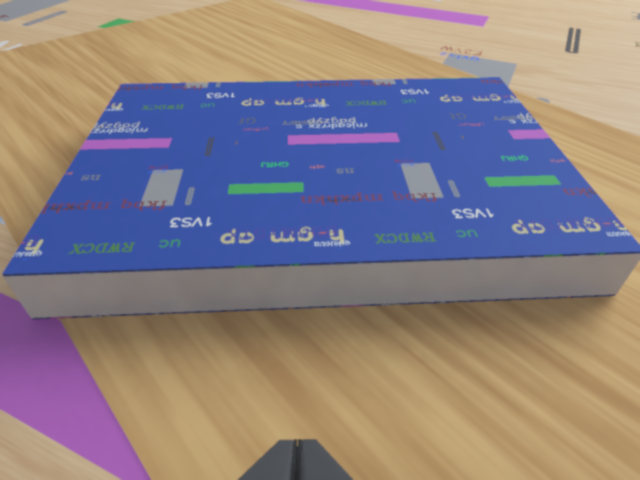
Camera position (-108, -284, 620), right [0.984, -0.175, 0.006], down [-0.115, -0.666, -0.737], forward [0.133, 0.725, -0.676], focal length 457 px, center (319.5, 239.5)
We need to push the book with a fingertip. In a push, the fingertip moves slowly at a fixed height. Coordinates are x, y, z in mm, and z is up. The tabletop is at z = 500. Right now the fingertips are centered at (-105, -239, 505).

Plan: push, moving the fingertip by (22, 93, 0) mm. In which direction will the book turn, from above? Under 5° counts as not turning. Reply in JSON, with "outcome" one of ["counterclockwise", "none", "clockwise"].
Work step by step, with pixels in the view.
The push goes from (298, 462) to (319, 212).
In the view, it goes mostly up.
The center of mass is at (321, 169). Projected to the push's height, it's at (320, 180).
The push's line passes through the center of mass.
Pushing up, through the center of mass, slides it with almost no turn.
Answer: {"outcome": "none"}
